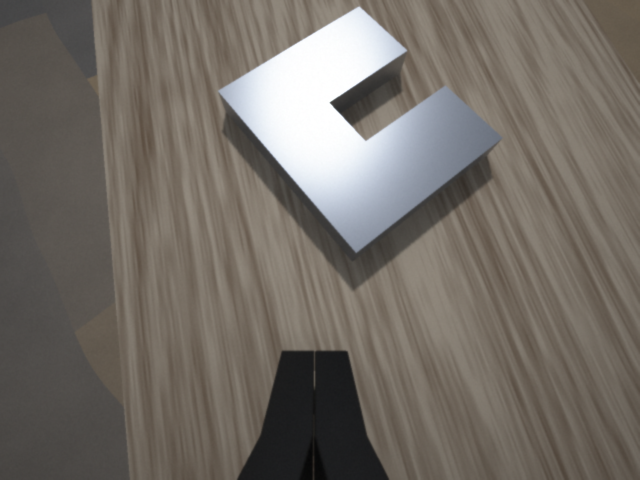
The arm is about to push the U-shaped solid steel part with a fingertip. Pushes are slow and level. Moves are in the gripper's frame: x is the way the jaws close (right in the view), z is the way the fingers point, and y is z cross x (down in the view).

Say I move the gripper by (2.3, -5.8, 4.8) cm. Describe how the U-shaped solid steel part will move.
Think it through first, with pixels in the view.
The push goes from (314, 372) to (380, 148).
In the view, it goes mostly up.
The center of mass is at (350, 127).
The push's line passes right of the center of mass.
Pushing up, right of the center of mass, turns it counterclockwise.
Answer: It slides, and turns counterclockwise by about 20° (seen from above).
